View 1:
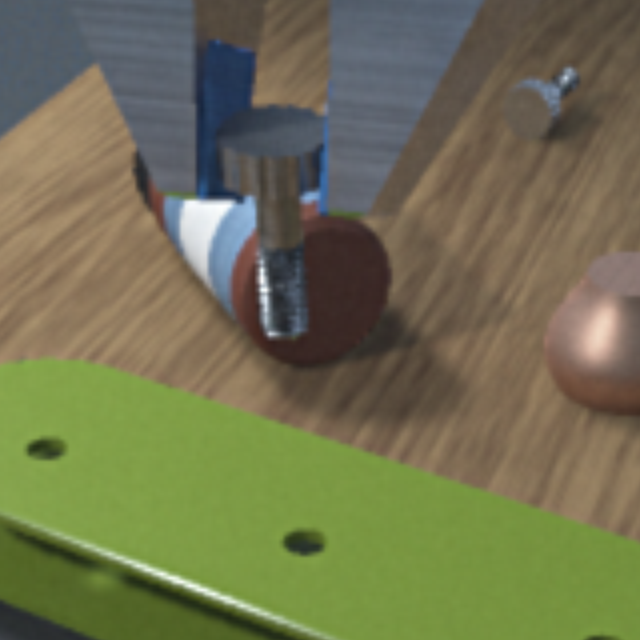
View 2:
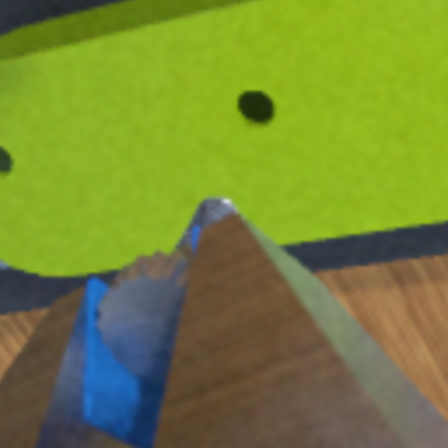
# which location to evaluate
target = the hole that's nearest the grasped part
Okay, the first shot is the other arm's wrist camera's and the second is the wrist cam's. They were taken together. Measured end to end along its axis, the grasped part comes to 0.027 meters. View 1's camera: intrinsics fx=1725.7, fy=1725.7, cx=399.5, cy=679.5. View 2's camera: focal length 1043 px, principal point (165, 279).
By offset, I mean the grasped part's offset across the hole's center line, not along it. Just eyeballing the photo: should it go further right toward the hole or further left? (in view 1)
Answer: It should go further right.
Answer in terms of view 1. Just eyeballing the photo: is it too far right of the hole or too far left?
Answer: It's too far left.
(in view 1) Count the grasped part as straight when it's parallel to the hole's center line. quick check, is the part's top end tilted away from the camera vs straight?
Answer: no
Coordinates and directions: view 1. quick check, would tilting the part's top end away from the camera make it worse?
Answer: no
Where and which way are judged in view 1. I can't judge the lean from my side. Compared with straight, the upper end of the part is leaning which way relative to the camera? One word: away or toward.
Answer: toward
